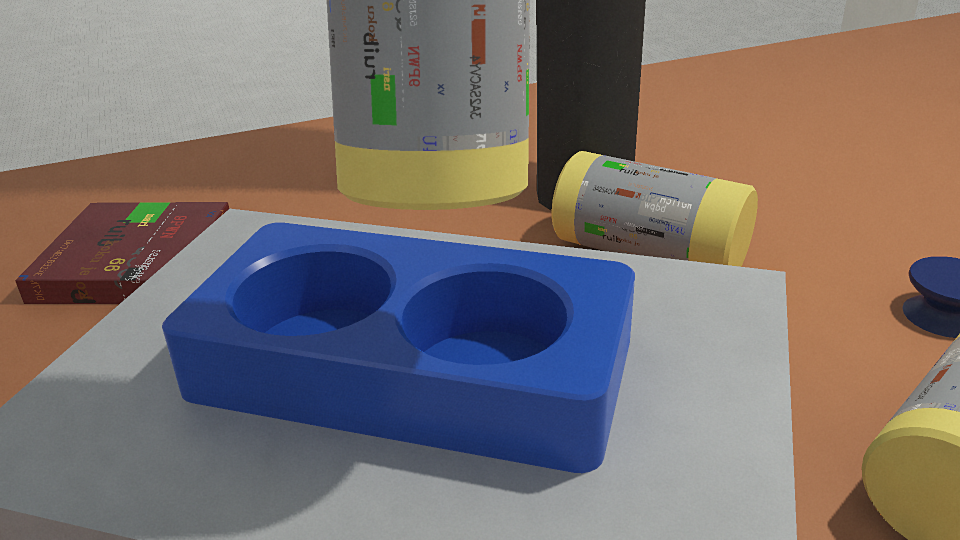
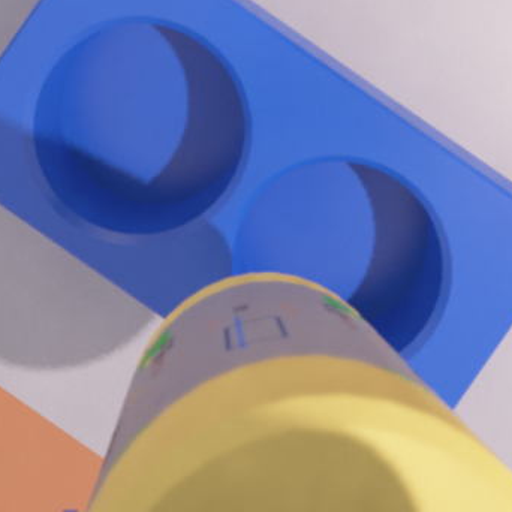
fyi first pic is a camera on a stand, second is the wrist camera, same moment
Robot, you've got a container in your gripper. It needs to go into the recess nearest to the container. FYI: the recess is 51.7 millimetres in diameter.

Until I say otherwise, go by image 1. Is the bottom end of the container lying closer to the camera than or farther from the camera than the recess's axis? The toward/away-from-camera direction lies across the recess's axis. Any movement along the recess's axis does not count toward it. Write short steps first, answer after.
Image 1: leading end at (433, 191), recess at (484, 309)
Image 2: leading end at (261, 413), recess at (337, 270)
Let g be the gap along the axis, d the offset away from image 1's camera, and s the offset to the right in image 1
s ≈ -12.9 mm
In image 1 it looks 32.0 mm out along the axis: 0.83 g + 0.56 d + 0.02 s = 32.0
In image 2 it looks 23.8 mm out along the axis: 0.35 g - 0.87 d + 0.35 s = 23.8
Solving: g = 47.8 mm, d = -13.3 mm
Answer: closer
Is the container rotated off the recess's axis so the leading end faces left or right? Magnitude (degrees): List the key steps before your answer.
Leading end at (433, 191)
30 mm back along its center line: (430, 76)
If it were straight, that would be at (426, 82)
The difference has a component of 4.0 px right
At about 3.95 px/mm, that's 4.0 / 3.95 = 1.0 mm
Its tail end leans asin(1.0 / 30) = 2° that way, so its leading end points left
Answer: 2 degrees left
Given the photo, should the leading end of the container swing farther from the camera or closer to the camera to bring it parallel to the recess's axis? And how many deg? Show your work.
If it were straight, the container would be seen about 64° from end-on
It's seen about 79° from end-on
Its tail end leans 79 - 64 = 15° farther from the camera, so its leading end points closer to the camera
Answer: 15 degrees farther
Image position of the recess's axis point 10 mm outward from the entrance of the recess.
(483, 282)
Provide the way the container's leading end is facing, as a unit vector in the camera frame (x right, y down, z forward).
[0.01, 0.96, 0.28]
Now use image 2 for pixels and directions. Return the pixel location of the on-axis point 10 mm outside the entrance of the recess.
(339, 286)
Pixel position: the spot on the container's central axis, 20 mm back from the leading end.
(268, 446)
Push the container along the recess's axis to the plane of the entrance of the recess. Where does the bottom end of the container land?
(271, 307)
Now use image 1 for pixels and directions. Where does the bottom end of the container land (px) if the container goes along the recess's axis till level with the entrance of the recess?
(443, 336)
